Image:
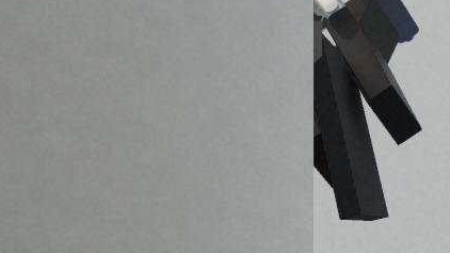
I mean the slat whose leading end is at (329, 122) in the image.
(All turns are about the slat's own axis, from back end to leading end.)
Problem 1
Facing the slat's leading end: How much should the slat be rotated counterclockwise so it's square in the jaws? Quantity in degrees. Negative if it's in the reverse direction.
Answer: 20
